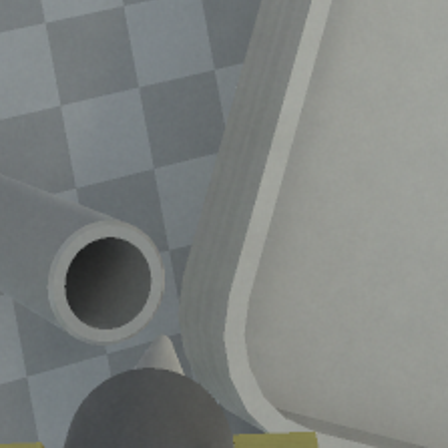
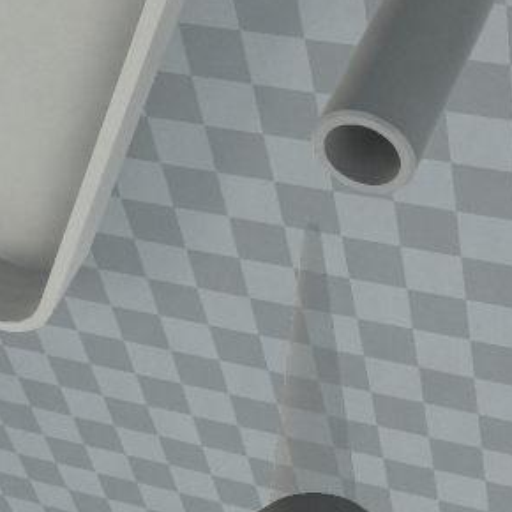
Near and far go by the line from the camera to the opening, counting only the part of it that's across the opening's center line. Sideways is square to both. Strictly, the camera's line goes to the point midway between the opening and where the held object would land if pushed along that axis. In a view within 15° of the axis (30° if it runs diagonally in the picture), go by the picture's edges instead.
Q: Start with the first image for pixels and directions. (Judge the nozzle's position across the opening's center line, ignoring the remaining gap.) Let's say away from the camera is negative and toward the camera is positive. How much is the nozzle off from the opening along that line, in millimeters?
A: -2 mm

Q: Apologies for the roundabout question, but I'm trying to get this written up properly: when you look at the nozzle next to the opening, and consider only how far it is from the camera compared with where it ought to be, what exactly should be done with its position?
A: Move it closer to the camera

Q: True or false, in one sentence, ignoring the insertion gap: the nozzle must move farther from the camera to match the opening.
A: False, it must not move farther from the camera.

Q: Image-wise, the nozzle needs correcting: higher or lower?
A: Higher

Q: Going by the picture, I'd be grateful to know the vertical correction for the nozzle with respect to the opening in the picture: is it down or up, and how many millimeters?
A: Up, 2 mm

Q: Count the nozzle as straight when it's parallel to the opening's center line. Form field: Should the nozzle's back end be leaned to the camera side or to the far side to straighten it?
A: The back end should be leaned 18° to the far side.

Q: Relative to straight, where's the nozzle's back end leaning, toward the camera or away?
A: It's leaning toward the camera.

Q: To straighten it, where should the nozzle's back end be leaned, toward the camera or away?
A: It should be leaned away from the camera.

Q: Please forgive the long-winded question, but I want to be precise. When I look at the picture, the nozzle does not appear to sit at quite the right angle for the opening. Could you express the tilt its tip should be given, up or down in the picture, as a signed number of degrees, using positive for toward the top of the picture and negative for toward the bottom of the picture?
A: -11°

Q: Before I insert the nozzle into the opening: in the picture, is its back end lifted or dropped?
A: Dropped

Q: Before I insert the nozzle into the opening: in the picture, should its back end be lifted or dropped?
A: Lifted
